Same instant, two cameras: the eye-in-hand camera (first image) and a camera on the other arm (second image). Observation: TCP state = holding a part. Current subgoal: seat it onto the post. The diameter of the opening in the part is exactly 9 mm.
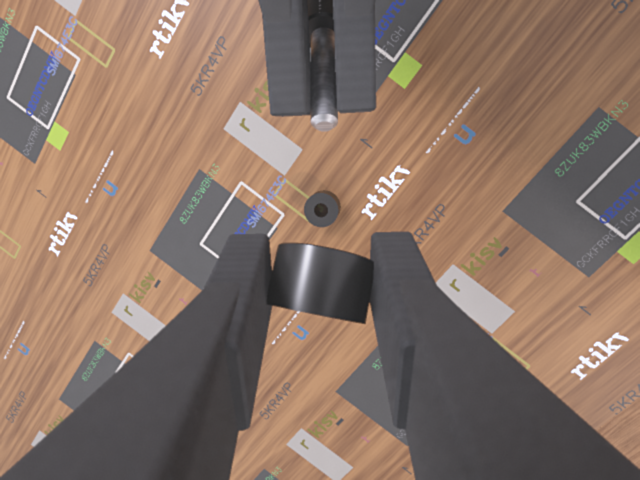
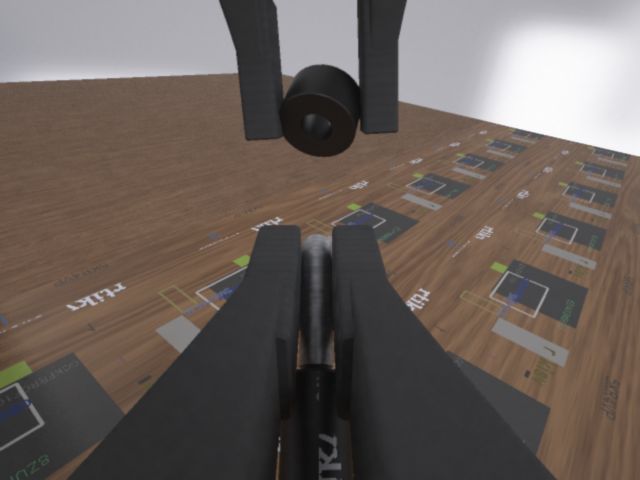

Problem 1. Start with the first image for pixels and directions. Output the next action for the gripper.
Swing the part's back end 12° right and 8° closer to the camera, pivoting on its leading end. Shift the part 0.9 mm farther from the camera. Then guide it straight on.
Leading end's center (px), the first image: (326, 254)
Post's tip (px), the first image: (324, 126)
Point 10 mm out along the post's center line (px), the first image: (324, 162)
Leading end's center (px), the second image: (316, 128)
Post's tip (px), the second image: (316, 238)
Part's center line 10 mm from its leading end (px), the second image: (323, 105)
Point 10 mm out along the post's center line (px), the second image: (316, 202)
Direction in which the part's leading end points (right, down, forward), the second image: [-0.21, 0.80, -0.57]
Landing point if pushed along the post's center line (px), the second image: (315, 237)
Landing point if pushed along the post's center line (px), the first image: (325, 124)
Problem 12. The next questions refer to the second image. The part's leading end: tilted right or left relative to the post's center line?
Left
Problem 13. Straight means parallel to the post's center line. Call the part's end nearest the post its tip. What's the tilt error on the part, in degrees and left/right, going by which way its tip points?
12° left
